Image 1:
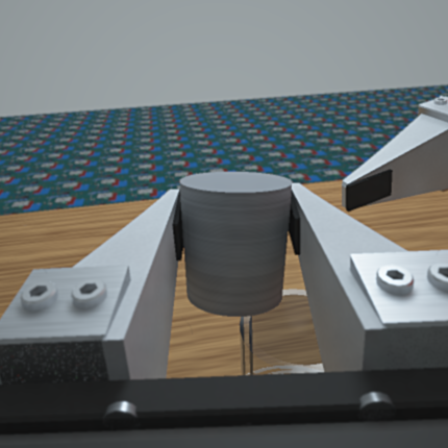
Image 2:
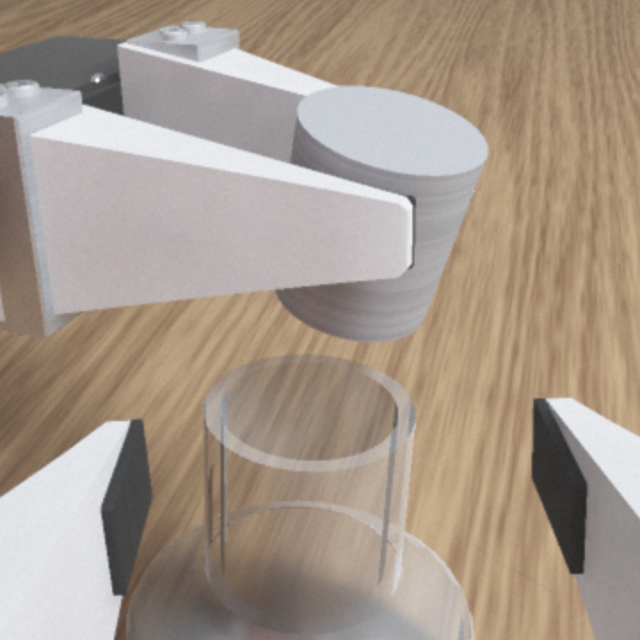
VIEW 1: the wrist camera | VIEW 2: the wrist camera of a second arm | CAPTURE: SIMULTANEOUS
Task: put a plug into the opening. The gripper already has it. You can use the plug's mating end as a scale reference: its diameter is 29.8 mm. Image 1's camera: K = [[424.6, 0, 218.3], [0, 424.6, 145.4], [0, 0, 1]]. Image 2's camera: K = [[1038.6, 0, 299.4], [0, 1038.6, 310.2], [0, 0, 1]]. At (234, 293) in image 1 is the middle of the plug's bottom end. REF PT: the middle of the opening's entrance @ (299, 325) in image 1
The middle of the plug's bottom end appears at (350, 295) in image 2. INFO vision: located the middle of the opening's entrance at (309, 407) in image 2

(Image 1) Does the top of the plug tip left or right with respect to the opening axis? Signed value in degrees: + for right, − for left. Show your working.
Lower end at (234, 293)
30 mm back along its center line: (235, 192)
If it were straight, that would be at (230, 198)
The difference has a component of 3.2 px right
At about 3.59 px/mm, that's 3.2 / 3.59 = 0.9 mm
Its top leans asin(0.9 / 30) = 2° that way, so its lower end points left
Answer: +2
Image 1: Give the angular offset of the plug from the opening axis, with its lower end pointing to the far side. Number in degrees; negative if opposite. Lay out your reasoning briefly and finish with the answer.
Lower end at (234, 293)
30 mm back along its center line: (235, 192)
If it were straight, that would be at (230, 198)
The difference has a component of 8.2 px to the far side
At about 1.45 px/mm, that's 8.2 / 1.45 = 5.7 mm
Its top leans asin(5.7 / 30) = 11° that way, so its lower end points to the near side
Answer: -11
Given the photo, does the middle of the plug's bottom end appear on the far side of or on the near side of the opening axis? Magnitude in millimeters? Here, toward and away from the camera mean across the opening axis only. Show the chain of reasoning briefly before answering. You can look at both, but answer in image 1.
Image 1: lower end at (234, 293), opening at (299, 325)
Image 2: lower end at (350, 295), opening at (309, 407)
Let g be the gap along the axis, d the offset away from image 1's camera, and s the offset to the right in image 1
s ≈ -19.0 mm
In image 1 it looks 7.1 mm out along the axis: 0.77 g + 0.63 d + 0.06 s = 7.1
In image 2 it looks 20.5 mm out along the axis: 0.84 g - 0.25 d - 0.49 s = 20.5
Solving: g = 12.6 mm, d = -2.3 mm
Answer: 2.3 mm to the near side
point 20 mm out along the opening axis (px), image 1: (300, 267)
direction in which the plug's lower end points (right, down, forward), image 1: [-0.01, 0.99, 0.10]
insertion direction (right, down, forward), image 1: [0.04, 0.96, 0.28]
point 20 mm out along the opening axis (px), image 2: (313, 303)
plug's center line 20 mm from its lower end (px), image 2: (374, 198)
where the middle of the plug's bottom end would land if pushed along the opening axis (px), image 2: (346, 355)
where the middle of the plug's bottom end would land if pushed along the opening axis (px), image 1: (235, 329)
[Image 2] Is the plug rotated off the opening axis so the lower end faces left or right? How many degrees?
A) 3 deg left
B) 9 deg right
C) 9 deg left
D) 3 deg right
C
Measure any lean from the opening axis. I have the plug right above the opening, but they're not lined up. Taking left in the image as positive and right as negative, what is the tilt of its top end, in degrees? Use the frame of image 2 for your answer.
-9°
